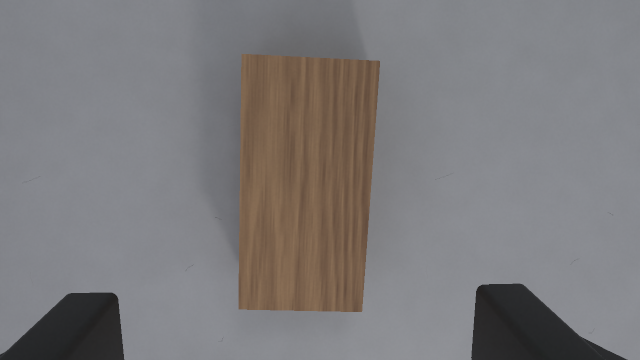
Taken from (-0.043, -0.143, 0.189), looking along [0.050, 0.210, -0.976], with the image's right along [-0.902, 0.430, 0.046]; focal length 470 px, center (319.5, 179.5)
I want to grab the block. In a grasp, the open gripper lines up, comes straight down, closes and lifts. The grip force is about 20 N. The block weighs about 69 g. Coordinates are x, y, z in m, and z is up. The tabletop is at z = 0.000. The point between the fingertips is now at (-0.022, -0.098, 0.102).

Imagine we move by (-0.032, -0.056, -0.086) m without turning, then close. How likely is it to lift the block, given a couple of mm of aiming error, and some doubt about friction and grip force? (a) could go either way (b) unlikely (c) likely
a

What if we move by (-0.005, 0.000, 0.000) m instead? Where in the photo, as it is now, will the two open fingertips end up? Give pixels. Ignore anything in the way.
(144, 322) and (494, 314)

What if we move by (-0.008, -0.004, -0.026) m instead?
(179, 250) and (458, 245)
